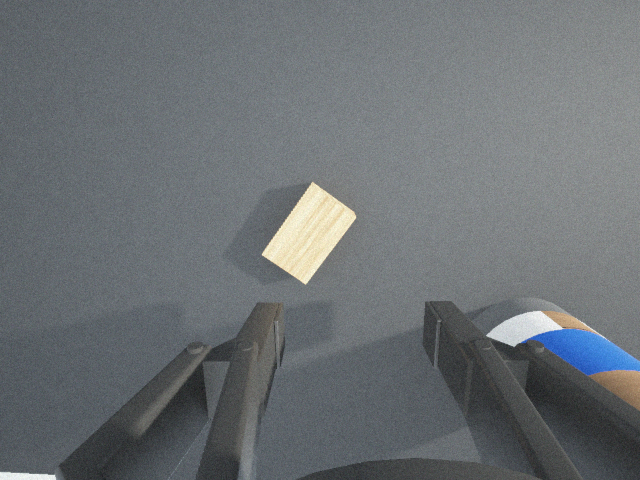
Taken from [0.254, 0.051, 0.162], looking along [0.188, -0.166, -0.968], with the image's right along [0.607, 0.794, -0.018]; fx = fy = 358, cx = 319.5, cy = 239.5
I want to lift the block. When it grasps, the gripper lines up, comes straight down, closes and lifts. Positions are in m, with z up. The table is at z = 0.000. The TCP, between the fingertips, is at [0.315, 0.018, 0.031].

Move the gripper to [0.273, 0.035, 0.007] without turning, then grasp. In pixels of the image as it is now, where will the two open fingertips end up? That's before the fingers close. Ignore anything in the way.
[261, 206] and [389, 205]

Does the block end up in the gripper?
Yes.

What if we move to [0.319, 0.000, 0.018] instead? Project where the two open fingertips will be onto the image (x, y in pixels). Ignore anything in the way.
[261, 339] and [386, 339]

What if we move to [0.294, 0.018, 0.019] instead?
[257, 275] and [389, 274]

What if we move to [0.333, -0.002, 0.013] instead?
[279, 356] and [399, 355]

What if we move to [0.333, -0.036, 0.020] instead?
[220, 403] and [340, 403]
